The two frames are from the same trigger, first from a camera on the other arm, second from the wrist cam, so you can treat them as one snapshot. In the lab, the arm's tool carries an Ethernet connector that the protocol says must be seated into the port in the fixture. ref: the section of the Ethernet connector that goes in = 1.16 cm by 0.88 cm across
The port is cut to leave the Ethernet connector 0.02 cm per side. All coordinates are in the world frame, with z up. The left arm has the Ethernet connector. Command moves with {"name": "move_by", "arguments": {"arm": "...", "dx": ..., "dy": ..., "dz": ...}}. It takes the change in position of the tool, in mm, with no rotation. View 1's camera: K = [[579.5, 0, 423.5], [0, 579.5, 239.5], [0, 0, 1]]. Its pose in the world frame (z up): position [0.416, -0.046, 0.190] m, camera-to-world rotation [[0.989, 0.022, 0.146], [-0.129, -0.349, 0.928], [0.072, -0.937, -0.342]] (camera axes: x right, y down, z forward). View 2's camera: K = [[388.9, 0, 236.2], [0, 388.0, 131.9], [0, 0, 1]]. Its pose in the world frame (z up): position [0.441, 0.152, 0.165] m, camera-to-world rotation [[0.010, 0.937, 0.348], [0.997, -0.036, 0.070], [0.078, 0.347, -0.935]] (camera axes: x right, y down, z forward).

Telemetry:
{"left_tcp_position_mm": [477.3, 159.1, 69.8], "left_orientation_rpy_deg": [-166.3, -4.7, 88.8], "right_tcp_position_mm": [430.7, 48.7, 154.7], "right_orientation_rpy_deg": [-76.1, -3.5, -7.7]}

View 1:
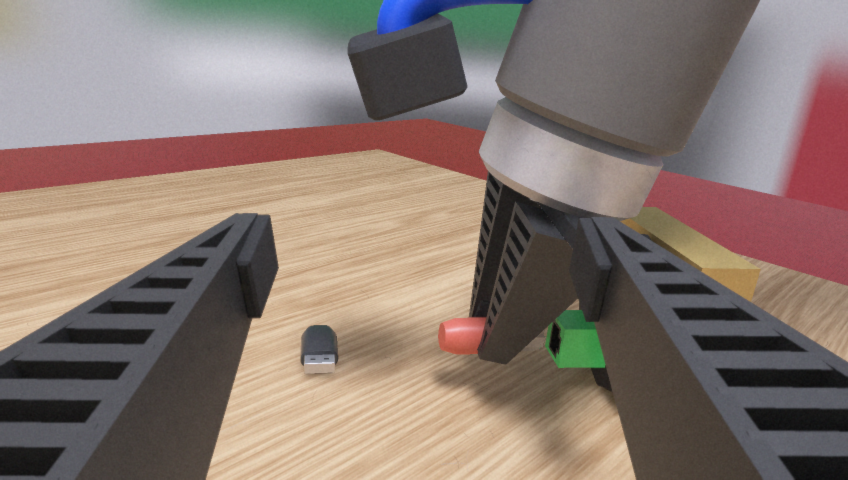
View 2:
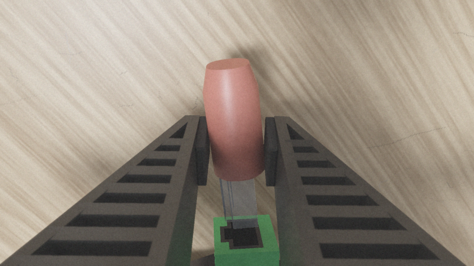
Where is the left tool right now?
[477.3, 159.1, 69.8]
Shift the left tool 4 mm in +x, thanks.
{"name": "move_by", "arguments": {"arm": "left", "dx": 4.0, "dy": 0.0, "dz": 0.0}}
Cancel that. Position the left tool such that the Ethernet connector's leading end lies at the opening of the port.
{"name": "move_by", "arguments": {"arm": "left", "dx": 6.9, "dy": -0.2, "dz": -1.6}}
